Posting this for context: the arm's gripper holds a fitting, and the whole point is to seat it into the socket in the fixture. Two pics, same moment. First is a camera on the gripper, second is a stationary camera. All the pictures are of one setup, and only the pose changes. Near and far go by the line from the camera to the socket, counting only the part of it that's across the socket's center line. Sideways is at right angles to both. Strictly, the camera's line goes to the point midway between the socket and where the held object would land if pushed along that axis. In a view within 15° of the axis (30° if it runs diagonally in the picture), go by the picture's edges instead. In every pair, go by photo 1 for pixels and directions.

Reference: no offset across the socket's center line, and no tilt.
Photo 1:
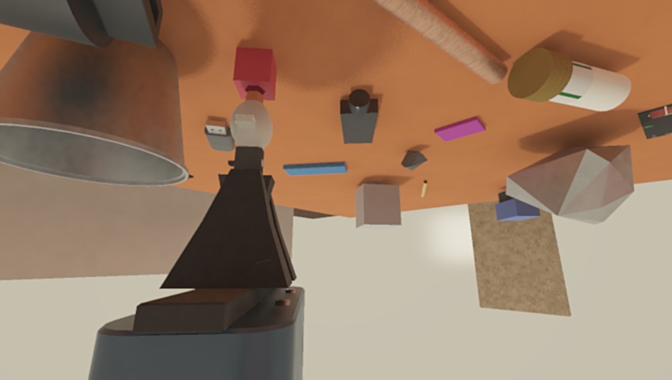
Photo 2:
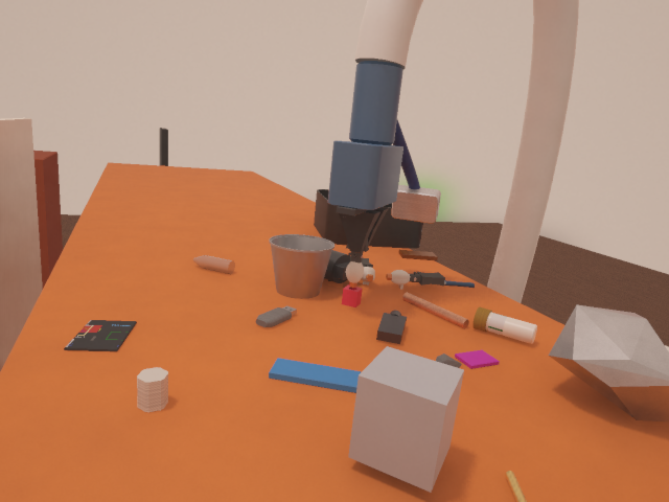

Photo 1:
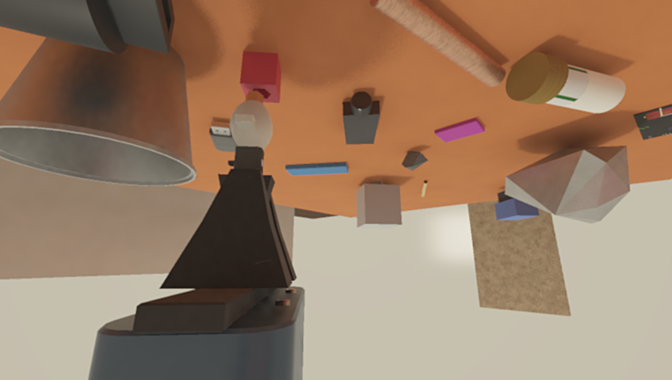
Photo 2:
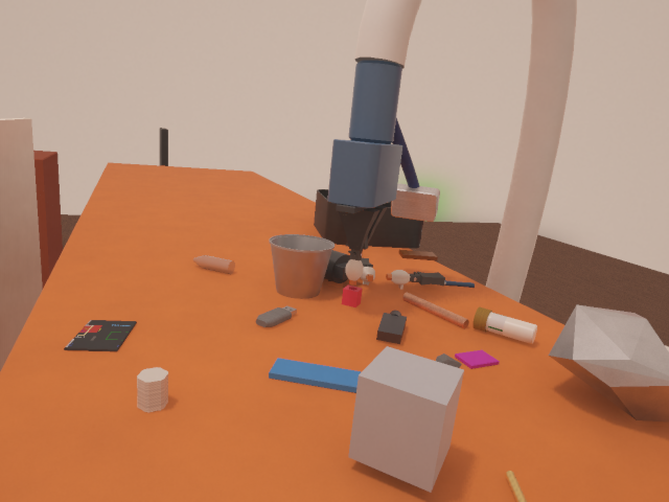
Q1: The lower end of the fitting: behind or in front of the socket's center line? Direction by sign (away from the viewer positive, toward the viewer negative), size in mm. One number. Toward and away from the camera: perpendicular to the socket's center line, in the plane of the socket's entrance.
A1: -3.2
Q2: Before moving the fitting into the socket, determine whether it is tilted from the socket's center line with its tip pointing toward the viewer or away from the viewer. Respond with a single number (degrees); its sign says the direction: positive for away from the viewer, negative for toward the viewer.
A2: 0
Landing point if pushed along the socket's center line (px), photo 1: [255, 88]
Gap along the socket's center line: 3.4 mm

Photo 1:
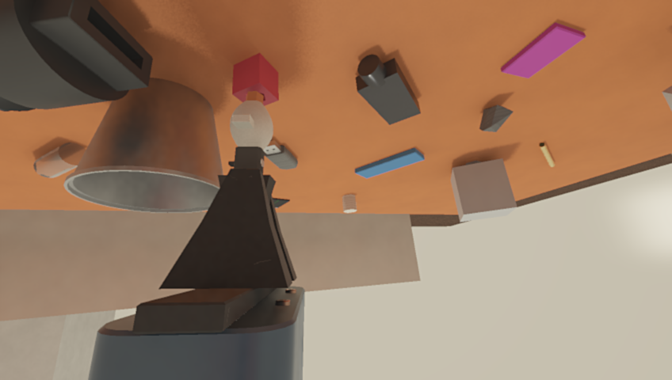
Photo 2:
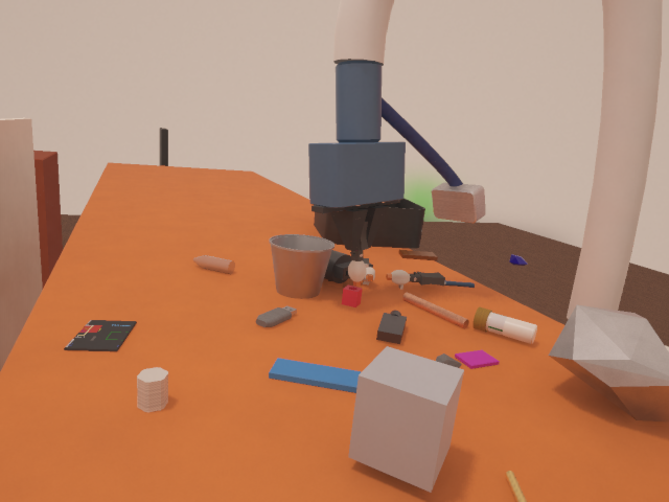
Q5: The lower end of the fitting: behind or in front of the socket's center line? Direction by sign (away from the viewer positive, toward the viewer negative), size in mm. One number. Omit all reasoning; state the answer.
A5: -5.2
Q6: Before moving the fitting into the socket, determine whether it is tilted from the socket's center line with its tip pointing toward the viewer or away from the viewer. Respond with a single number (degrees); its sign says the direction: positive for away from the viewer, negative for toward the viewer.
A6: -5
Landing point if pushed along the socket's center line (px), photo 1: [254, 90]
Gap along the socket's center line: 2.9 mm

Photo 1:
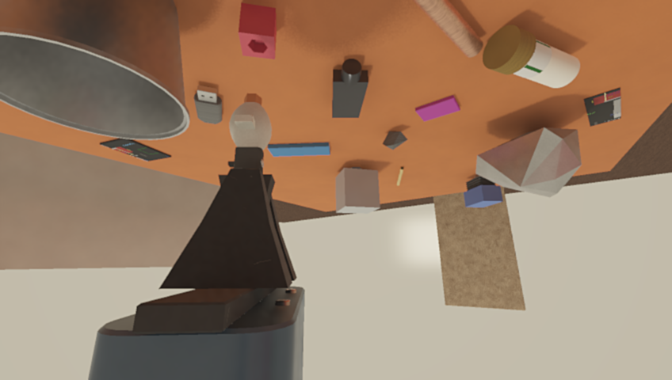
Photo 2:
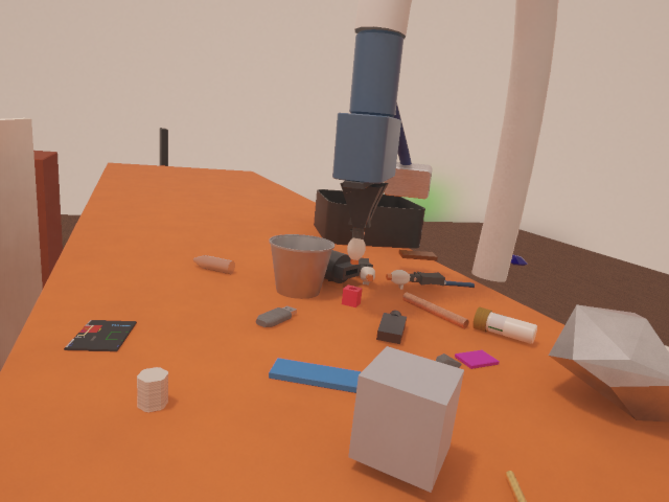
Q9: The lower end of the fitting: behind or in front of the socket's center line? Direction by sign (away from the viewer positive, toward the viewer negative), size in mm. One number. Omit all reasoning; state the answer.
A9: 2.3
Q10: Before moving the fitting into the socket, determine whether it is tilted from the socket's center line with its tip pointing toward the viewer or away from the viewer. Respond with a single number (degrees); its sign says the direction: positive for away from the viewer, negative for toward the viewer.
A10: 1
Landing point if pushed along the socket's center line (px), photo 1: [256, 49]
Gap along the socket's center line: 27.5 mm

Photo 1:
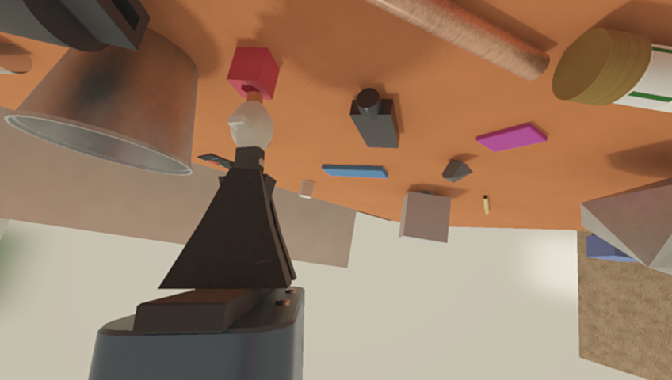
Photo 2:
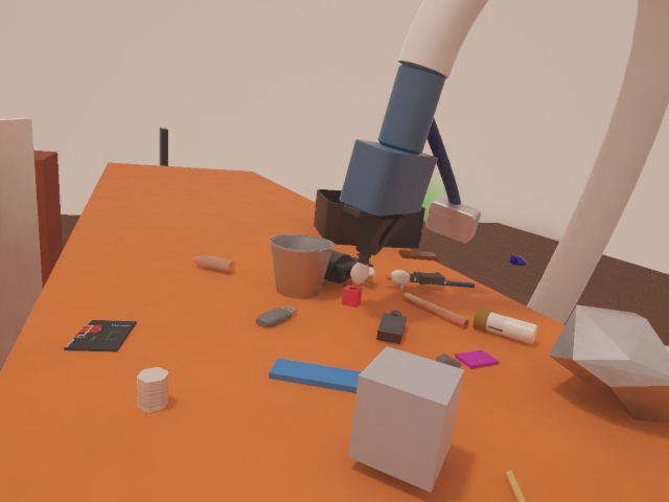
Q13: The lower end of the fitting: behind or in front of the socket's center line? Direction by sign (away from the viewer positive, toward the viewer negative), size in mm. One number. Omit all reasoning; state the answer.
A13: -1.6
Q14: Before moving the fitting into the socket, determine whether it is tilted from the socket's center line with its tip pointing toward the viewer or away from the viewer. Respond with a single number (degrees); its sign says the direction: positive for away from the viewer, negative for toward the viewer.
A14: 5
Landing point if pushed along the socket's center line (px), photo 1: [256, 90]
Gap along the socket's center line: 2.8 mm

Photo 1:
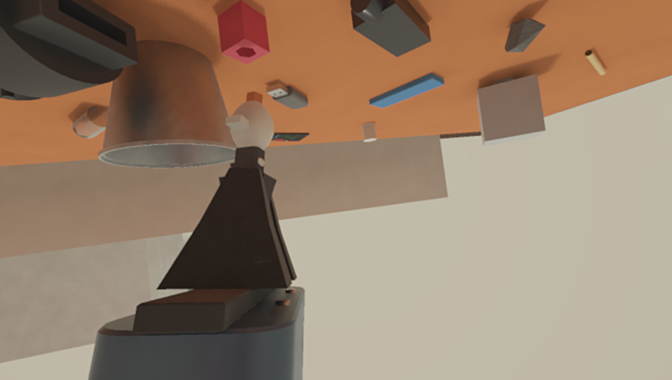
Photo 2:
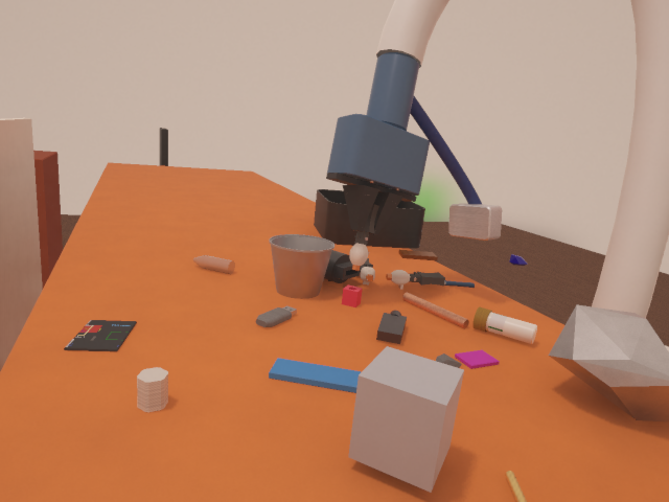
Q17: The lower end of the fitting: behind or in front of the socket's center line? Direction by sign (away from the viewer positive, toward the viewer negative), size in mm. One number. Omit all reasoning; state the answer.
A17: 0.0
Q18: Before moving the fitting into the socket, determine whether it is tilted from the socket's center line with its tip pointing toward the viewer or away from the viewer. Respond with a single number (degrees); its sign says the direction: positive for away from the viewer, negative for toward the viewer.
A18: 10
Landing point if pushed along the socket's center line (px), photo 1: [250, 52]
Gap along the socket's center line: 21.0 mm
